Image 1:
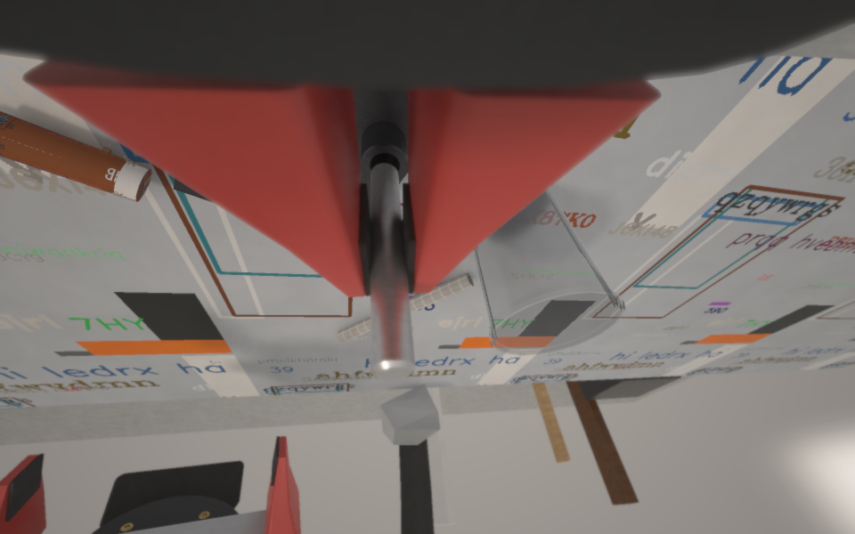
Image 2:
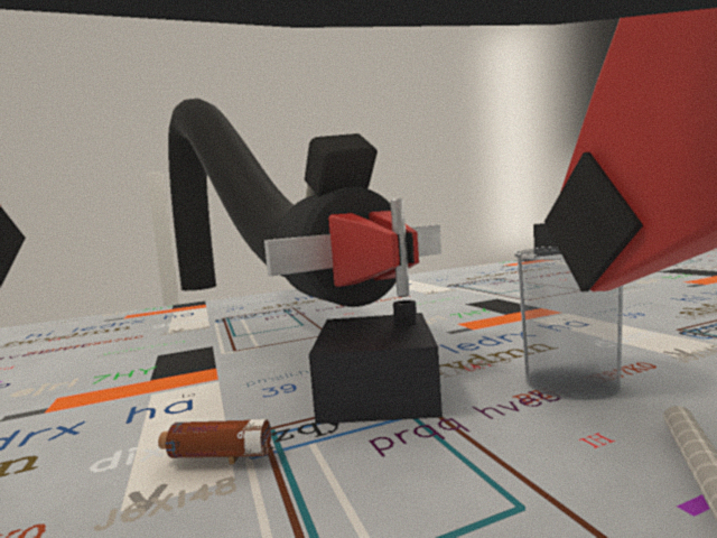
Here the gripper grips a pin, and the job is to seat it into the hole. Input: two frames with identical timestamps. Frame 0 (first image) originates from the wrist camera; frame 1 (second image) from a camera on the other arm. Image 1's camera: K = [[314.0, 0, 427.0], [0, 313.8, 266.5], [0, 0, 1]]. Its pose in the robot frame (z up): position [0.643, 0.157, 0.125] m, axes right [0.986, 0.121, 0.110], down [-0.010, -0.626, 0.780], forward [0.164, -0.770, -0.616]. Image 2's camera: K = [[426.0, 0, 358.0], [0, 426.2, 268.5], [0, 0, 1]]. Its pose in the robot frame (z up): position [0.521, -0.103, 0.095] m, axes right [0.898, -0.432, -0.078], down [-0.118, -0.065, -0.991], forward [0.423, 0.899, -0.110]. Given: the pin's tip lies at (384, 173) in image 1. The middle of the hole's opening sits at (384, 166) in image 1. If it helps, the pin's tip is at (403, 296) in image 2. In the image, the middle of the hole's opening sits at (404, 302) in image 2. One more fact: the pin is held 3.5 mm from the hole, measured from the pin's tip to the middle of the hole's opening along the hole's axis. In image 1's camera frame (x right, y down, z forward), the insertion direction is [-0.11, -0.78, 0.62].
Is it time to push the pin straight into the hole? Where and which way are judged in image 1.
Yes. It's lined up and straight, so push it straight in.
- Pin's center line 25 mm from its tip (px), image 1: (387, 239)
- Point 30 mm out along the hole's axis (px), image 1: (388, 245)
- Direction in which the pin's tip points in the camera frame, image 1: [-0.11, -0.78, 0.62]
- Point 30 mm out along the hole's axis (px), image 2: (400, 250)
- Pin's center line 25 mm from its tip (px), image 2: (400, 252)
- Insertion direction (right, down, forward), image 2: [0.08, 0.99, 0.11]
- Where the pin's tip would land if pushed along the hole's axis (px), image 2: (403, 302)
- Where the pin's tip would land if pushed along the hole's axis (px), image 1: (384, 166)
